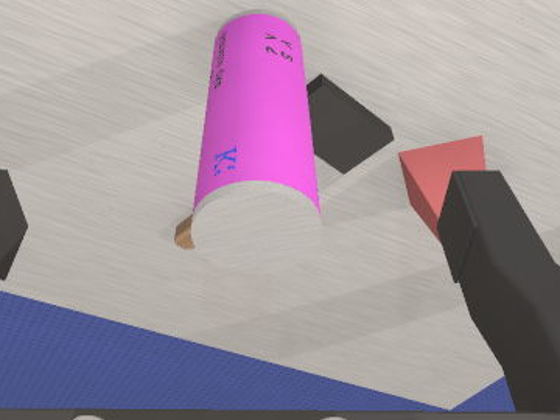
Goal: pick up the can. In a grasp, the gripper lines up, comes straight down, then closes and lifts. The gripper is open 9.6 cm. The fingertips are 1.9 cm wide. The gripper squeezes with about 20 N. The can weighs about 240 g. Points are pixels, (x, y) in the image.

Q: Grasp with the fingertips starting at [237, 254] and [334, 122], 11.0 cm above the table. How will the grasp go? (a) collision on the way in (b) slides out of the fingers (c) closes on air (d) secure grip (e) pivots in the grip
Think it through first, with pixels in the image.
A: Way in: clear.
The fingers overlap it by 2.4 cm from their tips.
Width at the pads: 5.2 cm
Once gripped, the pads press on it about 5° from head-on.
Weight: about 240 g
Center of mass: [257, 121], 1.1 cm horizontally from the middle of where it's gripped
The pads can hold that.
Answer: d
